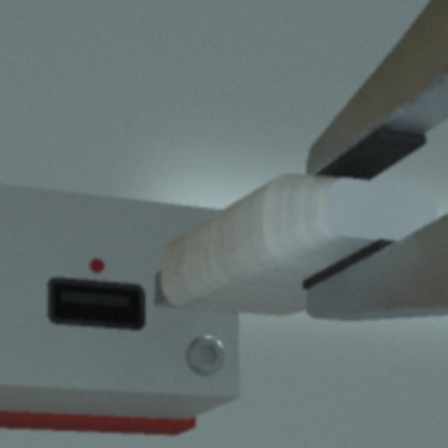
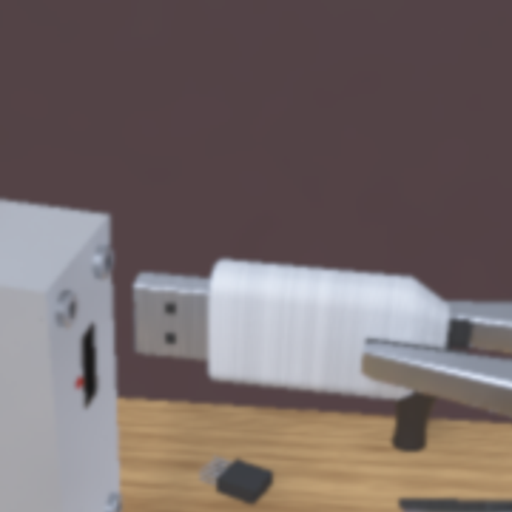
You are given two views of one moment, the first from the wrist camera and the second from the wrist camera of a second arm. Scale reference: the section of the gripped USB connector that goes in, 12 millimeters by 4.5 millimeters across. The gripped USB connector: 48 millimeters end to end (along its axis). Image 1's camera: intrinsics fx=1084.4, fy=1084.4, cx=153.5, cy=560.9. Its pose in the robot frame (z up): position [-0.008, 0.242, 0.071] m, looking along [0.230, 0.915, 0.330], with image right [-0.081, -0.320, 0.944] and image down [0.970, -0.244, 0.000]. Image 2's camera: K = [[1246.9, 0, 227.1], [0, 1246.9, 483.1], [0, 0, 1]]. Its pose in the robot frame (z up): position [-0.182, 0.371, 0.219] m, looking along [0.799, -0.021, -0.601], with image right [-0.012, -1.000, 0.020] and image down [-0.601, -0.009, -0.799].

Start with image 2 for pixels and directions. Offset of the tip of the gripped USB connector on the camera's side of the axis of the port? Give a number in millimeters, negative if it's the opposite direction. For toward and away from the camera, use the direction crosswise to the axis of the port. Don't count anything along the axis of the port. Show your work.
Image 2: tip at (137, 312), port at (89, 366)
Image 1: tip at (196, 293), port at (97, 304)
Let g be the gap along the axis, d the offset away from image 2's camera, and s the offset downward in image 2
s ≈ -9.5 mm
In image 2 it looks 6.1 mm out along the axis: 0.95 g + 0.32 d + 0.01 s = 6.1
In image 1 it looks 10.9 mm out along the axis: 0.38 g - 0.9 d - 0.23 s = 10.9
Solving: g = 8.6 mm, d = -6.1 mm
So: 6.1
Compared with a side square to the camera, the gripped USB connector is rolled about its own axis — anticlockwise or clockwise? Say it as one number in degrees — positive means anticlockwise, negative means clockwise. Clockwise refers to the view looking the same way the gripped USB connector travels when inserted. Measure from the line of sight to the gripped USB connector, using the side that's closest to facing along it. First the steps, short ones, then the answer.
Across its tip, its midline runs from (136, 278) to (138, 346)
Square to the camera, that would run from (141, 274) to (134, 351)
So it's rolled about 30° anticlockwise
So: 30
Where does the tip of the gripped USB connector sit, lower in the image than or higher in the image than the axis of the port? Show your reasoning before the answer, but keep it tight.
Tip at (137, 312), port at (89, 366)
Gap along the axis ≈ 8.6 mm
Pushed straight in, it lands at (85, 304)
Its miss has a component of 59.8 px toward the top of the picture
Scale that way ≈ 6.28 px/mm
Offset = 59.8 / 6.28 = 9.5 mm
So: higher
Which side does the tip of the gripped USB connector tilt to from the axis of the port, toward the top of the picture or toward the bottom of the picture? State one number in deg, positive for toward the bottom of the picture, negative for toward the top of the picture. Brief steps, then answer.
Tip at (137, 312)
30 mm back along its center line: (329, 331)
If it were straight, that would be at (326, 341)
The difference has a component of 10.7 px toward the top of the picture
At about 6.63 px/mm, that's 10.7 / 6.63 = 1.6 mm
Its back end leans asin(1.6 / 30) = 3° that way, so its tip points toward the bottom of the picture
So: 3
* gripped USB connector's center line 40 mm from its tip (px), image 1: (344, 229)
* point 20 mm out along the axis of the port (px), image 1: (143, 261)
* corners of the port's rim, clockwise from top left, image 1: (52, 282), (139, 290), (139, 324), (53, 318)
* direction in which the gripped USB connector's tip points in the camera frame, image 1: [-0.33, -0.07, 0.94]
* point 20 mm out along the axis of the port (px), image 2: (207, 385)
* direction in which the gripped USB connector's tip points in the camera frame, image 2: [-0.99, -0.11, 0.11]
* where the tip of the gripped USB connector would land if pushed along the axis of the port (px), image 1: (174, 309)
